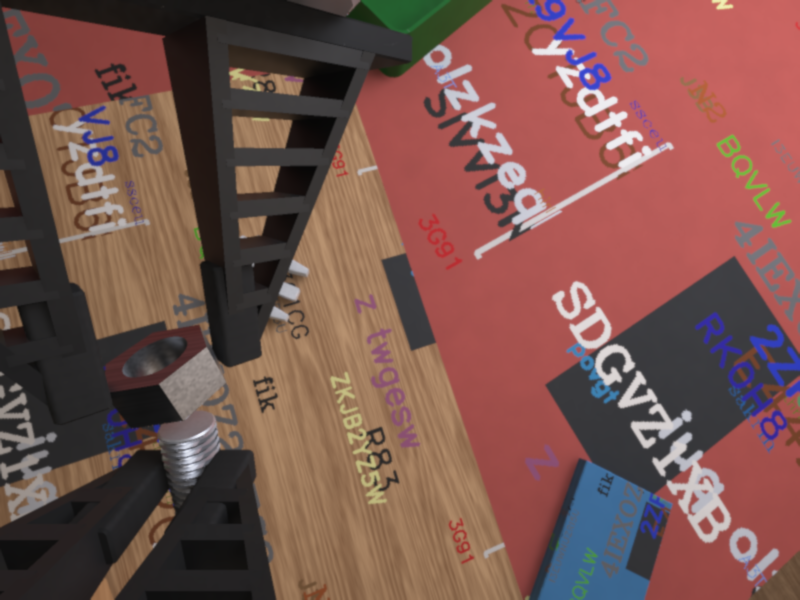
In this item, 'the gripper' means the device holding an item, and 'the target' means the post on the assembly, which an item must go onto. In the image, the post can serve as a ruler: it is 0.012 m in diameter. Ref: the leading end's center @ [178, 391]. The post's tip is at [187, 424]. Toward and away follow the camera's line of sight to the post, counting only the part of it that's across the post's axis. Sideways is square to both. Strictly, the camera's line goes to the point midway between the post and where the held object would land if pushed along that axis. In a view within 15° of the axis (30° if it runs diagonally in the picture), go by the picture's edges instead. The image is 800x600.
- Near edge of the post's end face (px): [189, 438]
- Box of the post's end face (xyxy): [157, 409, 215, 441]
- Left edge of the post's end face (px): [157, 432]
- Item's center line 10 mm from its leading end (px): [156, 356]
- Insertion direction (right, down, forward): [0.00, 0.95, 0.32]
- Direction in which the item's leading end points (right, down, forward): [0.19, 0.83, 0.52]
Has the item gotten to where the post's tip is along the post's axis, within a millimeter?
No
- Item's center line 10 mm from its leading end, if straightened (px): [170, 349]
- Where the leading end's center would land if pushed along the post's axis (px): [184, 420]
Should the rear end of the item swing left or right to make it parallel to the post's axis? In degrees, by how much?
Right, 16 deg
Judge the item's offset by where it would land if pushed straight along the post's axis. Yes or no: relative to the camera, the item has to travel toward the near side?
Yes
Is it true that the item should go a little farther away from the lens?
No
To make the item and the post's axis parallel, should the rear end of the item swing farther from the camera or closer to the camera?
Farther
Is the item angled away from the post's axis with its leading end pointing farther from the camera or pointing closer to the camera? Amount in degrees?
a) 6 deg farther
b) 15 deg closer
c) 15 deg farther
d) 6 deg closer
a
